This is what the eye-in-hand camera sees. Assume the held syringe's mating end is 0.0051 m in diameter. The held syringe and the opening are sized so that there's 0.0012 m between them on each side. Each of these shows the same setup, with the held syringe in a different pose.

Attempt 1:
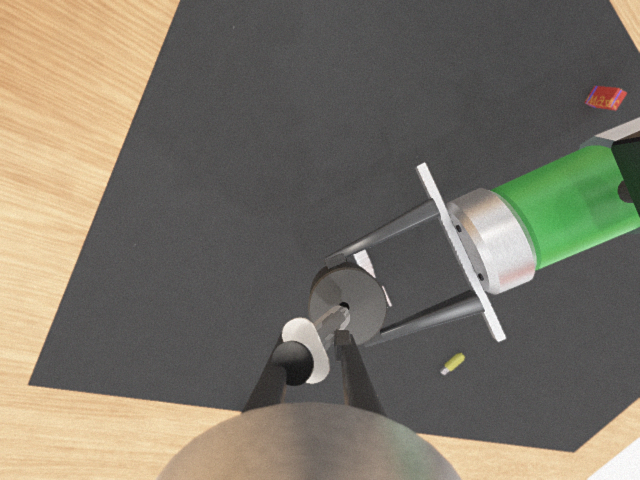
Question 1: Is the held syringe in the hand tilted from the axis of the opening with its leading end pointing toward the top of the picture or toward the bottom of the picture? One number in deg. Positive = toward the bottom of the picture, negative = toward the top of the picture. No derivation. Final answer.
2

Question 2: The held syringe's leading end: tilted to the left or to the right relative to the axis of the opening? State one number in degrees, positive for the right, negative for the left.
16

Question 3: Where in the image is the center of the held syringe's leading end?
[345, 310]

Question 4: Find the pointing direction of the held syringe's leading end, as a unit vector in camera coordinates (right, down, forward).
[0.27, 0.01, 0.96]

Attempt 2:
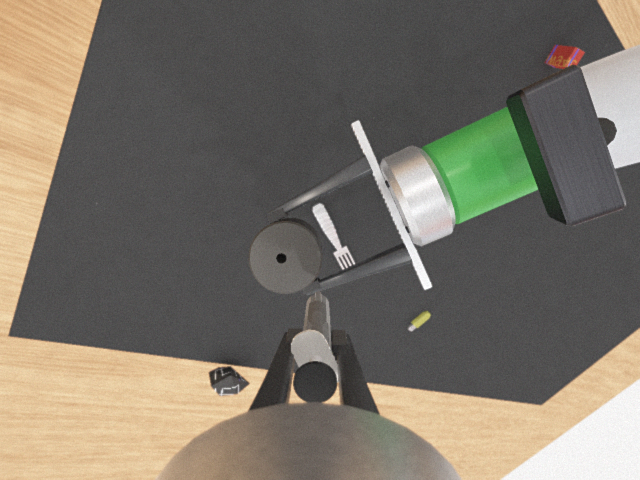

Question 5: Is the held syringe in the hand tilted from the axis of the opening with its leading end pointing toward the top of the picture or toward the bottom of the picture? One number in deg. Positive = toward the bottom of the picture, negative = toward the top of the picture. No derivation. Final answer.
-3

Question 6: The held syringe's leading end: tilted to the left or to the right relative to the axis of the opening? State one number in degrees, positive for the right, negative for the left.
1

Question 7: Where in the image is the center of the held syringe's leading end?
[318, 294]

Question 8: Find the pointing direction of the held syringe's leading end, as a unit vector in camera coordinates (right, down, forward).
[0.00, -0.17, 0.99]

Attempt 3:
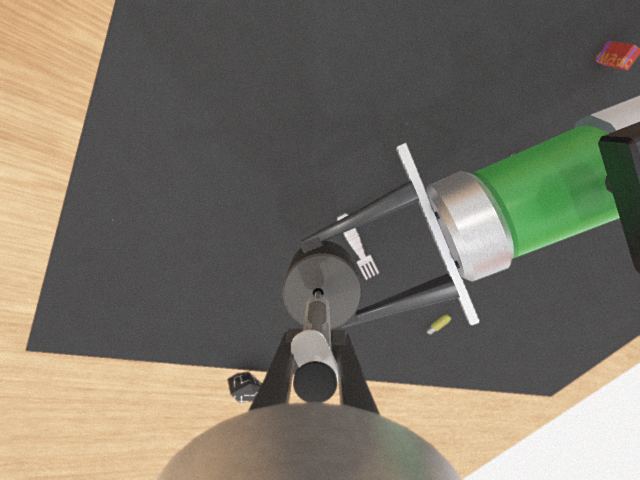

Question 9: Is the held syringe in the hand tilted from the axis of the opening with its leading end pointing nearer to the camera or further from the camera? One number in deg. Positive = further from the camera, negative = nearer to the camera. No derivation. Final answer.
0

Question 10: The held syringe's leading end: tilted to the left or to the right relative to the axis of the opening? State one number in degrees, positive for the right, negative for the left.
0

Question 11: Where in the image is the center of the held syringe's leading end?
[318, 294]

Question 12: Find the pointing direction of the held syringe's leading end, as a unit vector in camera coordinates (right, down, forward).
[0.00, -0.17, 0.99]

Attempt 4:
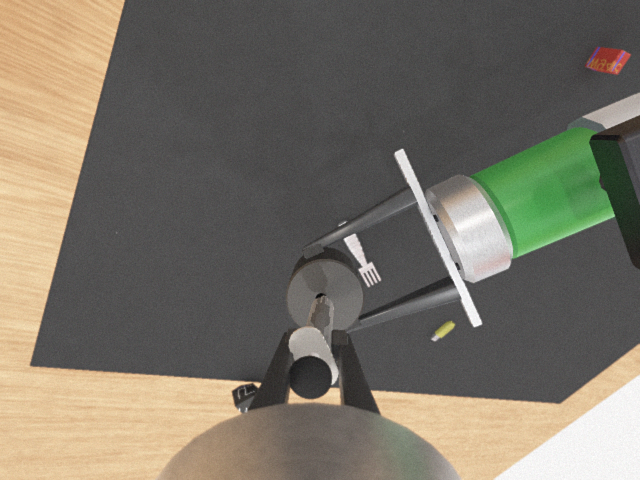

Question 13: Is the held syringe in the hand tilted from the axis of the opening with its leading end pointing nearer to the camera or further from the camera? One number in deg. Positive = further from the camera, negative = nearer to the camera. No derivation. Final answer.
1

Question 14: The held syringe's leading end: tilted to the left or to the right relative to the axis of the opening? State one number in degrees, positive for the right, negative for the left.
3

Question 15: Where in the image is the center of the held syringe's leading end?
[324, 298]

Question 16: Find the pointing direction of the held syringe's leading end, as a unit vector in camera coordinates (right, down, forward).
[0.06, -0.12, 0.99]
